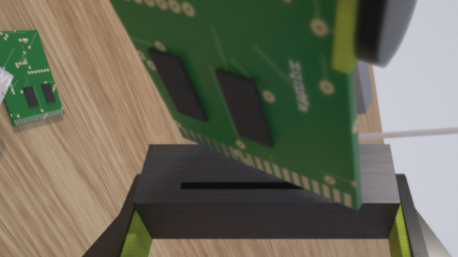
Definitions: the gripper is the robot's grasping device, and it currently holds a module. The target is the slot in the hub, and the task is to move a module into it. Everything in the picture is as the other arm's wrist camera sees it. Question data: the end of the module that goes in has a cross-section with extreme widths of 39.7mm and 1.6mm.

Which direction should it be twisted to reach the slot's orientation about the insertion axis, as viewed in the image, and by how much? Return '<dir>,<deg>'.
counterclockwise,32

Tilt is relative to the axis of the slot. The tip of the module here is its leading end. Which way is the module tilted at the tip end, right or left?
Right

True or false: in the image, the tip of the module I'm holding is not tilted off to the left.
True

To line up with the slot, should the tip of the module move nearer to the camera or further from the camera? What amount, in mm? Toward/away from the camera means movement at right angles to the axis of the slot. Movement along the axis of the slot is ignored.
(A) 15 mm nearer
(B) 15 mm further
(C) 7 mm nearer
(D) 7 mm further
D

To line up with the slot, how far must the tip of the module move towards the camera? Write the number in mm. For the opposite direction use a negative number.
-7

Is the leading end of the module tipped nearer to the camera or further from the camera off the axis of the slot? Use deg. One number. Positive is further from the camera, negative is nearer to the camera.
-1

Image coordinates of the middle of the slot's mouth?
(269, 184)

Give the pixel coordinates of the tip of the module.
(263, 167)

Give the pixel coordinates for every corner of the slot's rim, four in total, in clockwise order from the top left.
(181, 181), (357, 181), (358, 188), (179, 188)

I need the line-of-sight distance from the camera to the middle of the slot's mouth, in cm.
9.5 cm

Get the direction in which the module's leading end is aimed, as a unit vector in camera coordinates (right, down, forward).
[0.15, 0.61, 0.78]

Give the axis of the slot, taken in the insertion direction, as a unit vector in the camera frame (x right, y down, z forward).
[0.00, 0.62, 0.79]

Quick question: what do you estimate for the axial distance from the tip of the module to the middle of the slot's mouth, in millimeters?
16 mm
